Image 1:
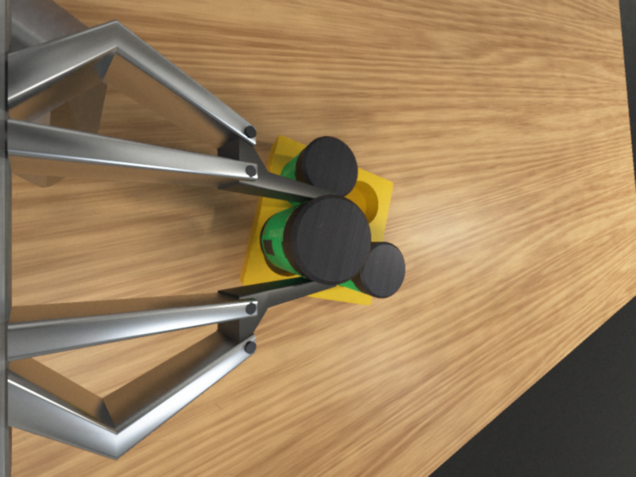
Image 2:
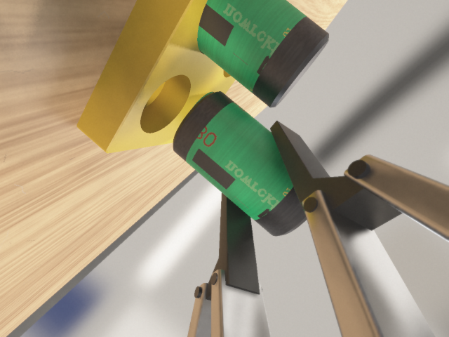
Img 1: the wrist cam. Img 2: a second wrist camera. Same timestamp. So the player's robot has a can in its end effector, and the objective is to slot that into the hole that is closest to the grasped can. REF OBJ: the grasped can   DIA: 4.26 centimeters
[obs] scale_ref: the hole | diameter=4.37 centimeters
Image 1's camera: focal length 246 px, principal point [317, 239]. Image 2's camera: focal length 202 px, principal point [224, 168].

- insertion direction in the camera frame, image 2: [-0.76, -0.65, 0.05]
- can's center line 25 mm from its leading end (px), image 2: [230, 149]
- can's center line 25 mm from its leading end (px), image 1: [299, 239]
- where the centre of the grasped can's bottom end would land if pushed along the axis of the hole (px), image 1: [279, 239]
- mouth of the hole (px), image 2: [167, 106]

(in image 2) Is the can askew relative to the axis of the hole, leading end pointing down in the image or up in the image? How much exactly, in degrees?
0.0°

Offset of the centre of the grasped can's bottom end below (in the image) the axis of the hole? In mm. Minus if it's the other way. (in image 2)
-4.3

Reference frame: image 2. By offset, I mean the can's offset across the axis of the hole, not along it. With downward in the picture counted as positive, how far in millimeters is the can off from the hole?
-4.3 mm
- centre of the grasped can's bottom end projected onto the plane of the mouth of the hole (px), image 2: [164, 94]
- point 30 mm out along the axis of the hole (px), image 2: [203, 136]
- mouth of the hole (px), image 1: [289, 250]
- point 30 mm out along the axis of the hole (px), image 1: [301, 252]

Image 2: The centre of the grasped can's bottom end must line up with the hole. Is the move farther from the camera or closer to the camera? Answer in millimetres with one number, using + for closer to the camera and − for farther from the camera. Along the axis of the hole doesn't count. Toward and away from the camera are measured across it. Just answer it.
-11.8
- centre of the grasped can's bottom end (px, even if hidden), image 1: [288, 239]
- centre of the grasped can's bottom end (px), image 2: [196, 121]
